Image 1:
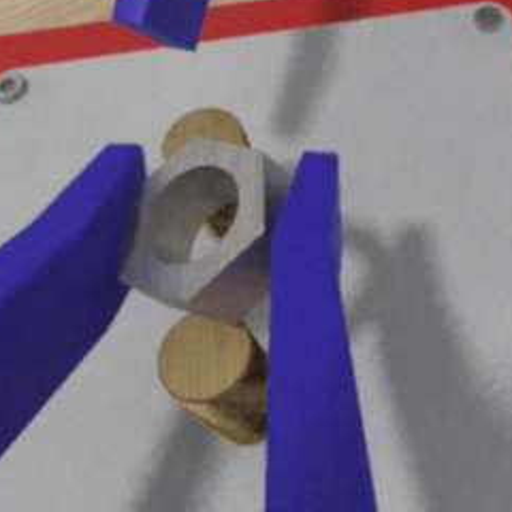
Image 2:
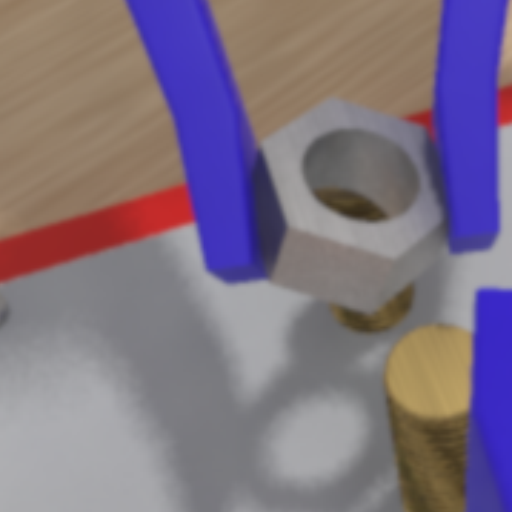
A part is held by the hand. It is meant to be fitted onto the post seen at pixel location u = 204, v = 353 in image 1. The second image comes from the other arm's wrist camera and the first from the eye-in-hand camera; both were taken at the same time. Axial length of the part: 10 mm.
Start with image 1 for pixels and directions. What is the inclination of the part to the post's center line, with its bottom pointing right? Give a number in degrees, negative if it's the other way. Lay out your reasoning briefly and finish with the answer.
Bottom at (235, 244)
10 mm back along its center line: (192, 213)
If it were straight, that would be at (217, 213)
The difference has a component of 26.6 px left
At about 8.3 px/mm, that's 26.6 / 8.3 = 3.2 mm
Its upper end leans asin(3.2 / 10) = 19° that way, so its bottom points right
Answer: +19
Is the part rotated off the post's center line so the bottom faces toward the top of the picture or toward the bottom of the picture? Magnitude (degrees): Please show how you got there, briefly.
Bottom at (235, 244)
10 mm back along its center line: (192, 213)
If it were straight, that would be at (217, 213)
The difference has a component of 1.1 px toward the top of the picture
At about 7.92 px/mm, that's 1.1 / 7.92 = 0.1 mm
Its upper end leans asin(0.1 / 10) = 1° that way, so its bottom points toward the bottom of the picture
Answer: 1° down
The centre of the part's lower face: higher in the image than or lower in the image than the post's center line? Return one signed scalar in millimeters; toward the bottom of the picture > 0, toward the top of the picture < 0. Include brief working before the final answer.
Bottom at (235, 244), post at (204, 353)
Gap along the axis ≈ 3.6 mm
Pushed straight on, it lands at (240, 254)
Its miss has a component of 100.8 px toward the top of the picture
Scale that way ≈ 7.86 px/mm
Offset = 100.8 / 7.86 = 12.8 mm
Answer: -12.8
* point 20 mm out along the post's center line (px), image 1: (159, 302)
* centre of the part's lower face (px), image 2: (340, 232)
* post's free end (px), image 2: (351, 162)
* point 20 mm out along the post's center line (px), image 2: (334, 44)
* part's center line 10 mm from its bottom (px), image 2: (361, 175)
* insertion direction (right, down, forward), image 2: [0.02, 0.69, 0.73]
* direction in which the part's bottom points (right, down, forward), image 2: [-0.30, 0.69, 0.66]
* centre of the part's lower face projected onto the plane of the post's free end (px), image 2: (343, 252)
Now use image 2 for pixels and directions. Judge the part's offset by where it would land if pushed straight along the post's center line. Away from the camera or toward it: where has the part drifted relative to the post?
Toward it
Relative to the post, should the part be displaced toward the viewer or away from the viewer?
Away from the viewer
